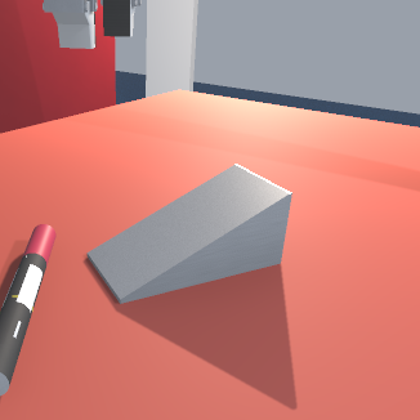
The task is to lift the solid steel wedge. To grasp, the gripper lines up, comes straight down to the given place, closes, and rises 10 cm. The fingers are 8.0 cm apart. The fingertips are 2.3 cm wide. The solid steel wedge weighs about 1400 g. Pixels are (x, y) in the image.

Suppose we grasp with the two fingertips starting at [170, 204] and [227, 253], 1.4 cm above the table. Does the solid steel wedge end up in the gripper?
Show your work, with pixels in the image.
Way in: a finger hits the solid steel wedge at [249, 216].
Answer: No
